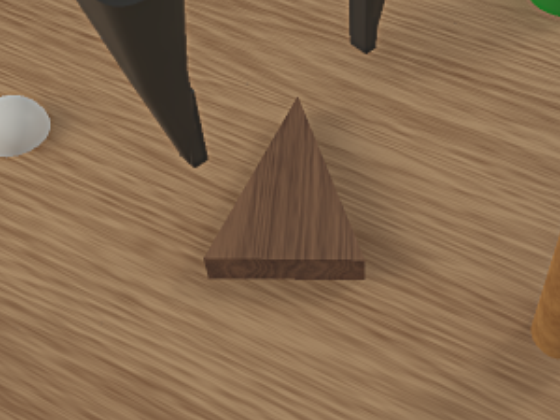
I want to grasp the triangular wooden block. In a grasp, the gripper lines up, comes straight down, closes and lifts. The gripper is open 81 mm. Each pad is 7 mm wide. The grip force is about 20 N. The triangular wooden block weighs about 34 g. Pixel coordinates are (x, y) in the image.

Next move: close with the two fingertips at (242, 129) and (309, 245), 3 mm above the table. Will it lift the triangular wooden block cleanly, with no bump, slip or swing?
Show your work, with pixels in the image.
Way in: a finger hits the triangular wooden block at (299, 234).
Answer: No
